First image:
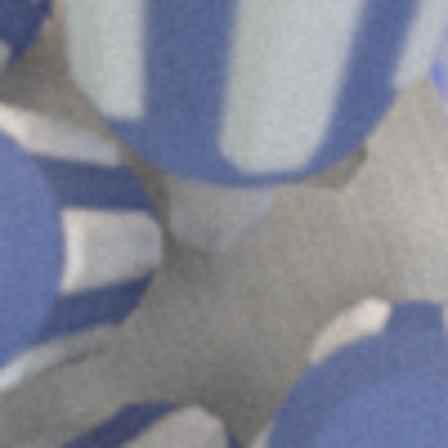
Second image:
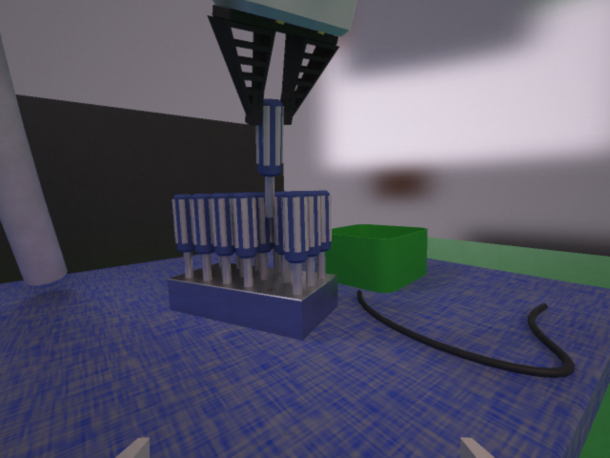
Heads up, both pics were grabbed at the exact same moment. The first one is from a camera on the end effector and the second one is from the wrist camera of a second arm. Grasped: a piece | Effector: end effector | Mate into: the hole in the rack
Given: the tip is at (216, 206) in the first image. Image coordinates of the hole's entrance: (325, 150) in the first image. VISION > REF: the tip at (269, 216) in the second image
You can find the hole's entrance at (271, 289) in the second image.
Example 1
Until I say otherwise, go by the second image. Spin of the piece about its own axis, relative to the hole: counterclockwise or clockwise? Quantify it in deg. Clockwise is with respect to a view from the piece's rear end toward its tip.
clockwise, 21°
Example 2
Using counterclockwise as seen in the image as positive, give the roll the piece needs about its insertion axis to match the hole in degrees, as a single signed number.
21
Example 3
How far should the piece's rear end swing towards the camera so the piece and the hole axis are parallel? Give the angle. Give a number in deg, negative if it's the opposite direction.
-16
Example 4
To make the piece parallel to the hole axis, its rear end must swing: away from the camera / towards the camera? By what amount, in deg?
away, 16°
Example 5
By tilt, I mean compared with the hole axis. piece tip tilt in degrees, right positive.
-2
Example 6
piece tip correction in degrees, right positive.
2
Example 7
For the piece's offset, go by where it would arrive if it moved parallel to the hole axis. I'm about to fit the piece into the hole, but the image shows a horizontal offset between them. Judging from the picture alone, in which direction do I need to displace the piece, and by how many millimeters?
Left, 0.7 mm.
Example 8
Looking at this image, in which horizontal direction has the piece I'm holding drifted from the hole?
To the right.
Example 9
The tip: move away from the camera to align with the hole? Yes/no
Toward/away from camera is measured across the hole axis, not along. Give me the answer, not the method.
no
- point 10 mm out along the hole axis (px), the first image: (321, 147)
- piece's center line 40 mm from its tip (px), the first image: (241, 27)
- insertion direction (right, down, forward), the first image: [0.12, 0.04, 0.99]
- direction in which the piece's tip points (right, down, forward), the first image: [-0.01, 0.29, 0.96]
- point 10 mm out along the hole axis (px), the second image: (271, 278)
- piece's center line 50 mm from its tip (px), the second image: (269, 160)
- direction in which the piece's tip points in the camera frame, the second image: [-0.05, 0.92, 0.39]
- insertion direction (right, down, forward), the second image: [0.03, 0.99, 0.12]
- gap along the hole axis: 64.9 mm
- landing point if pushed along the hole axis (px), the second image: (272, 286)
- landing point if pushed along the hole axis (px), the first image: (276, 210)
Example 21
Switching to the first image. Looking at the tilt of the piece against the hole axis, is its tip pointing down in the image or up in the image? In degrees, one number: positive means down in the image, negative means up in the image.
15
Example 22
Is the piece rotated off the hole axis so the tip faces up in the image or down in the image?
down
